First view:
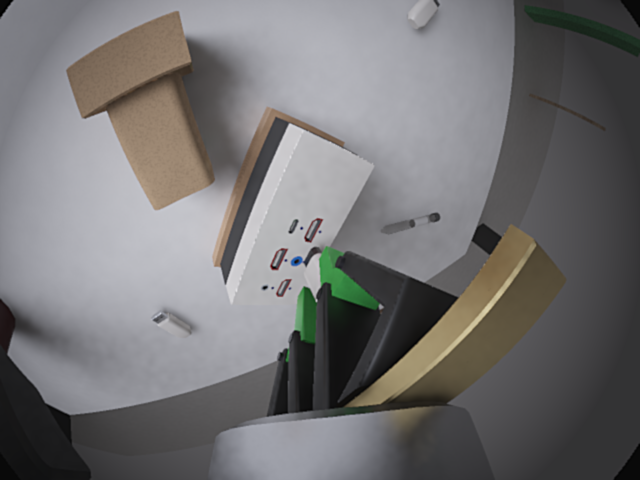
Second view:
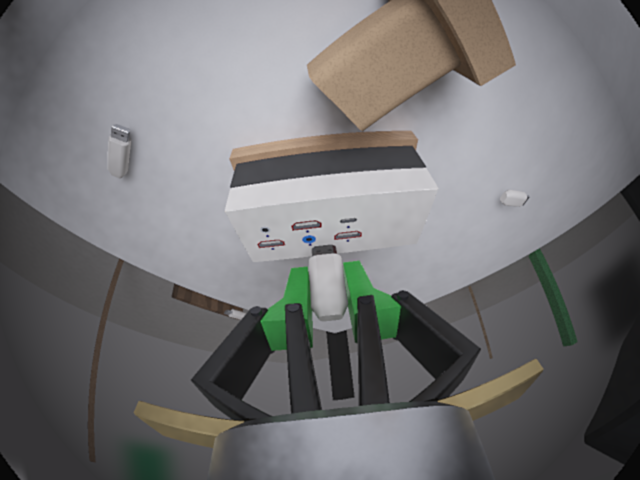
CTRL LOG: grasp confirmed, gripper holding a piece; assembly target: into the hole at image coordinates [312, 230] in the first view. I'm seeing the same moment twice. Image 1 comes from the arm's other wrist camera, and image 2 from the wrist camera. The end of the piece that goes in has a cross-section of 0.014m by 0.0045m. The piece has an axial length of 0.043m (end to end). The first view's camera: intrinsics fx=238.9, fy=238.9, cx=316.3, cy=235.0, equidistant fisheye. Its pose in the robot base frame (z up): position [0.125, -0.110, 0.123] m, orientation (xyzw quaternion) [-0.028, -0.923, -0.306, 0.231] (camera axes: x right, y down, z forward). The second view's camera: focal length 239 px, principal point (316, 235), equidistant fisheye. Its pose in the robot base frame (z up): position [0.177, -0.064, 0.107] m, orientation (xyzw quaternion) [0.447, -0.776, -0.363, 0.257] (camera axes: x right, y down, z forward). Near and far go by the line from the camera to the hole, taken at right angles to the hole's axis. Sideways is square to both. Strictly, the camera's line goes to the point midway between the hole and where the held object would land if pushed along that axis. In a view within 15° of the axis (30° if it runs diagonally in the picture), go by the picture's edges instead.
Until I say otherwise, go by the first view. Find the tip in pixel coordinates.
(310, 255)
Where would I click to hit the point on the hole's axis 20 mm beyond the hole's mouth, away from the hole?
(330, 251)
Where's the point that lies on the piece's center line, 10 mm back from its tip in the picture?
(316, 266)
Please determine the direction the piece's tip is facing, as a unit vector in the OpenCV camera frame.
[-0.35, -0.54, 0.77]
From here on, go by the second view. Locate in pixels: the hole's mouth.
(348, 235)
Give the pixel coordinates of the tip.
(323, 247)
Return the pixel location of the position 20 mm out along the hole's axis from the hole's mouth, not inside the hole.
(353, 265)
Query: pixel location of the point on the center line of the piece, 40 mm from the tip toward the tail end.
(330, 311)
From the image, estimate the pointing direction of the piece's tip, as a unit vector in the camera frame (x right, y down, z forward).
[-0.06, -0.72, 0.69]
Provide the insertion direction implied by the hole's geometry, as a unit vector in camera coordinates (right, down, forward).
[-0.07, -0.79, 0.60]
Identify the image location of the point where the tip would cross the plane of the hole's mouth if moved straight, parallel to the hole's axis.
(323, 241)
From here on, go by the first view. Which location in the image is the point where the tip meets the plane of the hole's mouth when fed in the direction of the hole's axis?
(307, 251)
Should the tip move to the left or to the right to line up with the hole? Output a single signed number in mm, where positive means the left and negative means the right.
-10
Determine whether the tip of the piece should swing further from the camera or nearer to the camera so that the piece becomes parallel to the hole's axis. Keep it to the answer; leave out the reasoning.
Nearer
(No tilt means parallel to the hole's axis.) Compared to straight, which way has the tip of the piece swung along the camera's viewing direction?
Away from the camera
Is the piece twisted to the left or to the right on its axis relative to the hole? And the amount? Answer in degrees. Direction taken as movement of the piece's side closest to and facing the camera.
0 deg
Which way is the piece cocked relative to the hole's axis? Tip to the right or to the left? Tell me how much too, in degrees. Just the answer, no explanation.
Right, 4 deg
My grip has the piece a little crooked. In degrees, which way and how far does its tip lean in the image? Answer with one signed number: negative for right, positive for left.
-4°
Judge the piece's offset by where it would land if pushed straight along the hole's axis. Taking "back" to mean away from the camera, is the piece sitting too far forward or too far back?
too far back
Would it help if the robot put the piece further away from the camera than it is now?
No
